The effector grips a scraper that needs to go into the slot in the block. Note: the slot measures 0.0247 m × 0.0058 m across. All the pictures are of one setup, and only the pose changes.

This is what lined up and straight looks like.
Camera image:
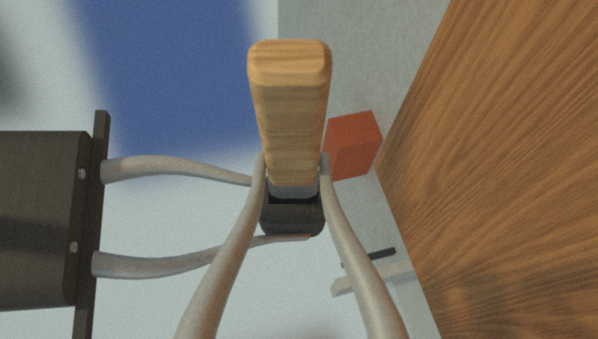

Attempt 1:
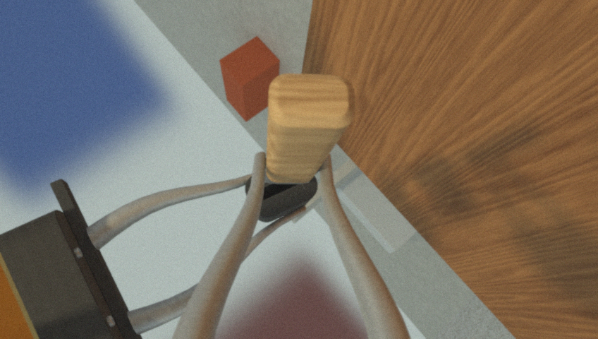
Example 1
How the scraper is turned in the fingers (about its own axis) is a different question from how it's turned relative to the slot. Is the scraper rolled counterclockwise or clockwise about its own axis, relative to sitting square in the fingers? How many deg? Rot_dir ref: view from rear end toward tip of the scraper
0°
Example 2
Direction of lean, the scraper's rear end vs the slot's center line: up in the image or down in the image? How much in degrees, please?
0°
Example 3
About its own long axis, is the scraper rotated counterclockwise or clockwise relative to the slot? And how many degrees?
Clockwise, 25°

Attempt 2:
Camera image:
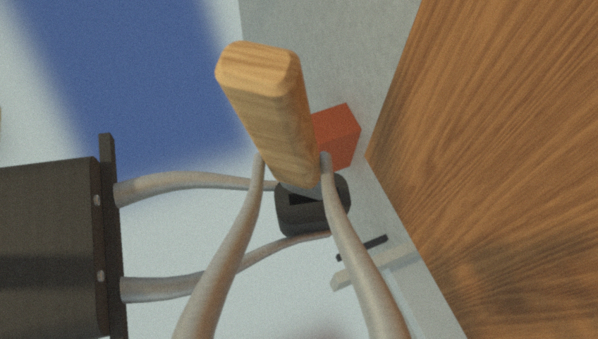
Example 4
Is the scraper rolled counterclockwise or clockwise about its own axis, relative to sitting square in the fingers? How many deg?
Clockwise, 19°
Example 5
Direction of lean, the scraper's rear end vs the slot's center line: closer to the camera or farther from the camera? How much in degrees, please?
Closer, 2°
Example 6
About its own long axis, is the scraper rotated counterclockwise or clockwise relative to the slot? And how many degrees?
Clockwise, 27°

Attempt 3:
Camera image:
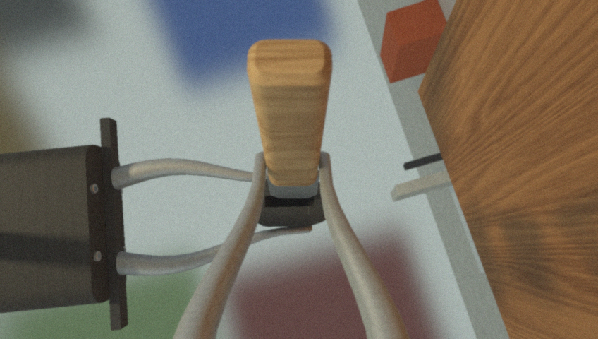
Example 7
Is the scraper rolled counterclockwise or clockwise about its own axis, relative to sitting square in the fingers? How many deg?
0°
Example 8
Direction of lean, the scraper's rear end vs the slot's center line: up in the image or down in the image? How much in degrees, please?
Up, 15°
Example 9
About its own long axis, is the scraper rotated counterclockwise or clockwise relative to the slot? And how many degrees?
0°

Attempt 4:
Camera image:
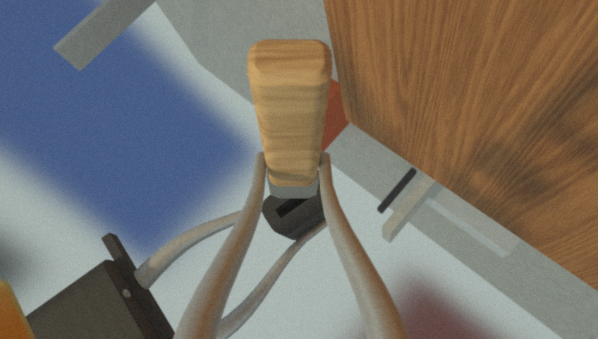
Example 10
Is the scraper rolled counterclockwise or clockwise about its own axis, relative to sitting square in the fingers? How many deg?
0°
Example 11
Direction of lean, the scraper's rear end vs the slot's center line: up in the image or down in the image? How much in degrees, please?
Up, 5°
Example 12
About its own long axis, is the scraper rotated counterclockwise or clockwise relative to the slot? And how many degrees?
Clockwise, 33°

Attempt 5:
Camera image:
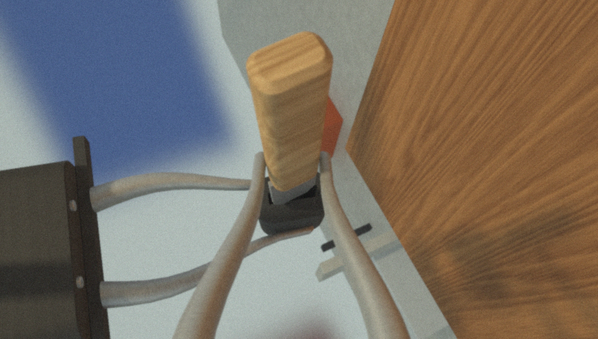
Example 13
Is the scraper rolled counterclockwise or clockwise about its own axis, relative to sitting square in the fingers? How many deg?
Counterclockwise, 27°
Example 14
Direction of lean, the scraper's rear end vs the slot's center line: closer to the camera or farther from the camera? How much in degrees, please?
Farther, 1°
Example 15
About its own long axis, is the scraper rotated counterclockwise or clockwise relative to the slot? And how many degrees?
Counterclockwise, 17°

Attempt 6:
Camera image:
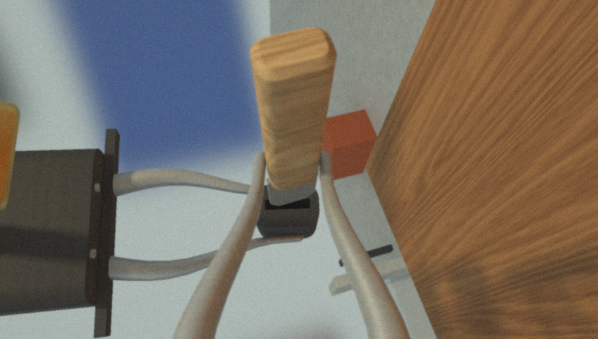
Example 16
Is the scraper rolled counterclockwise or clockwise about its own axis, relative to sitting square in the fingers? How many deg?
Counterclockwise, 17°
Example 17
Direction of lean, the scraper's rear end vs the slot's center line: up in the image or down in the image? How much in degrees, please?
Up, 2°
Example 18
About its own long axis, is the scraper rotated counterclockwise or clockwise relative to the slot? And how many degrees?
Counterclockwise, 15°

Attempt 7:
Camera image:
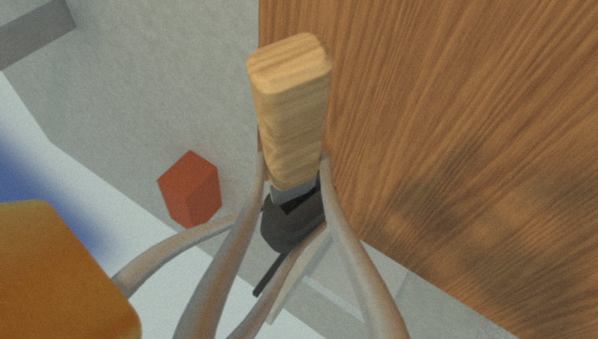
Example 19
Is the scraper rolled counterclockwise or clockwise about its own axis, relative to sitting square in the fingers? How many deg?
Counterclockwise, 24°
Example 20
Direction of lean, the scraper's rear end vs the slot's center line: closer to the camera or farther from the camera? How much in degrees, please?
Closer, 9°
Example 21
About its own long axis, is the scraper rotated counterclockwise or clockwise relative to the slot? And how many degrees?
Clockwise, 16°
